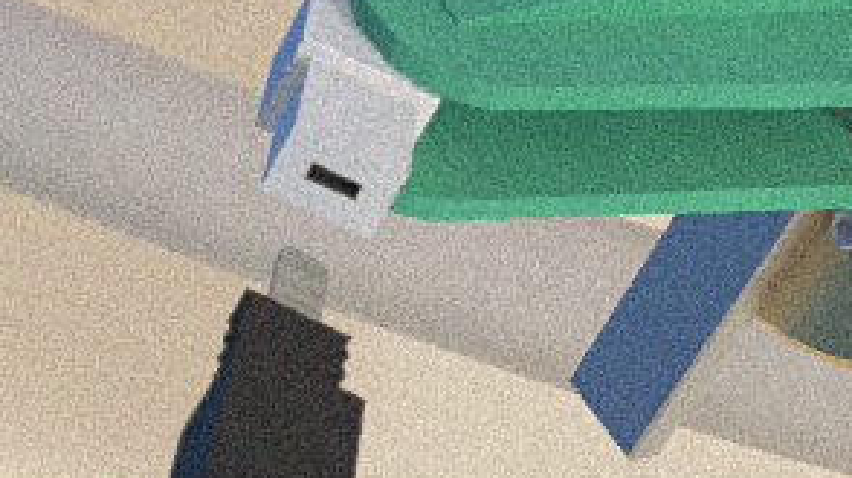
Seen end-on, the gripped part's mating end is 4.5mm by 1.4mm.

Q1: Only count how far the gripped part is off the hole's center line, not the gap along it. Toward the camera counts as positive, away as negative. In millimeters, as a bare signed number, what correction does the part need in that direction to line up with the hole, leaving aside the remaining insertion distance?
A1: 5
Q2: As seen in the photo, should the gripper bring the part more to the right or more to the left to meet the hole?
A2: It should bring it more to the right.
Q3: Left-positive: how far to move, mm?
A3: -1 mm
